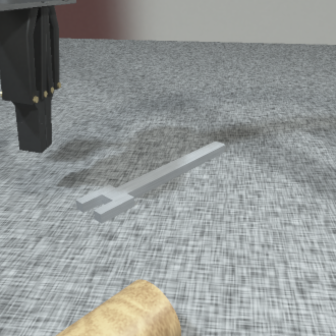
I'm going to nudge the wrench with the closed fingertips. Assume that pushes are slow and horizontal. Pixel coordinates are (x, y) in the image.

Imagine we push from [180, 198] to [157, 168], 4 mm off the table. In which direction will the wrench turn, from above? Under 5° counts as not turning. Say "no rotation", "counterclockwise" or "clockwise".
no rotation
